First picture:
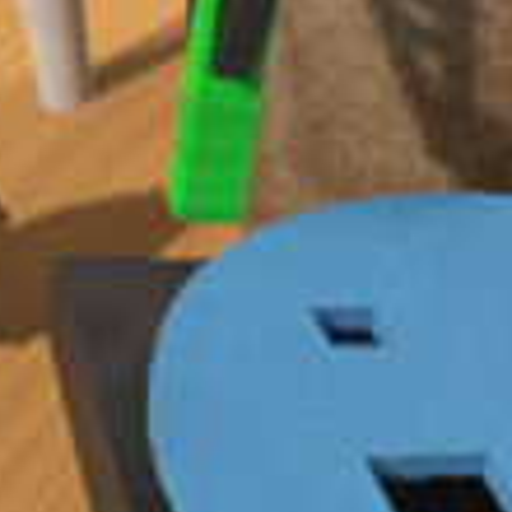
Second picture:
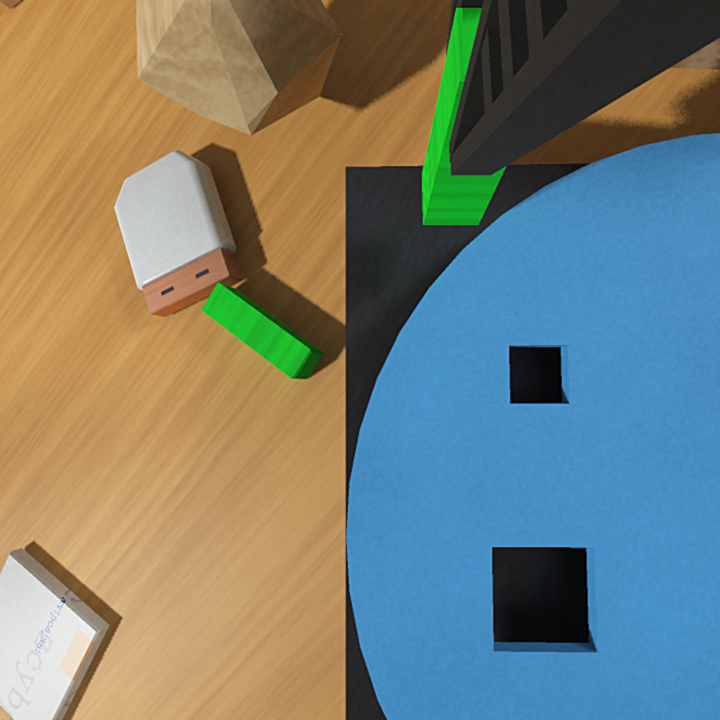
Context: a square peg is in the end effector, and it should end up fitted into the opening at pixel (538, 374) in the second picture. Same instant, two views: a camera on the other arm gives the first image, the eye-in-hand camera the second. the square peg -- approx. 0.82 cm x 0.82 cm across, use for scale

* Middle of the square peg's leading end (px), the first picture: (201,213)
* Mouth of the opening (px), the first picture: (353,327)
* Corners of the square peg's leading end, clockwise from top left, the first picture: (168,202), (220,205), (234,224), (180,221)
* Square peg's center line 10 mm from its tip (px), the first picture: (212,141)
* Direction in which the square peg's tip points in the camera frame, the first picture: [-0.19, 0.93, 0.31]
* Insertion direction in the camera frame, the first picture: [-0.21, 0.87, 0.45]
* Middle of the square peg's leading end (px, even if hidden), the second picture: (449,201)
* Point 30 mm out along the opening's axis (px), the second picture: (637,362)
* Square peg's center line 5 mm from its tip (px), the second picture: (455,183)
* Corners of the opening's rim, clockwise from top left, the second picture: (508,345), (567,345), (569,403), (510,403)
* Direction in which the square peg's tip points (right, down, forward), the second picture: [0.00, 0.21, 0.98]
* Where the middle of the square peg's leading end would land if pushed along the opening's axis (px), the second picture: (448,203)
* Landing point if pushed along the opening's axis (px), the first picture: (200,218)
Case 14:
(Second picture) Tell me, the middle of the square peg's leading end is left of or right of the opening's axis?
Left
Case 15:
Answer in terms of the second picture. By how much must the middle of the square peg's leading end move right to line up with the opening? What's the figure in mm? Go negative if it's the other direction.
13.1
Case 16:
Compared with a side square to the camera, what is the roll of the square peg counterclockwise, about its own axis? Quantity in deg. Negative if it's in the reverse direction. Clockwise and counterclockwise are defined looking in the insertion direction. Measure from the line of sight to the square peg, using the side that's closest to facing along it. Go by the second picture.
18.5
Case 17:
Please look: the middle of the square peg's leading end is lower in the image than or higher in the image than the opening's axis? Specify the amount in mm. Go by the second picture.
26.1 mm higher
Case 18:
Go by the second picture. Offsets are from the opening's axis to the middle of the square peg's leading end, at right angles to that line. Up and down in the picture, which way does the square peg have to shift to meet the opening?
Down
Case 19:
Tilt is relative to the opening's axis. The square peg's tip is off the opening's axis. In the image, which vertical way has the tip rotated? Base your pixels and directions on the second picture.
Down
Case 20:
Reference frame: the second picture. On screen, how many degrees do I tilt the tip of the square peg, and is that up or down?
8.3°, up
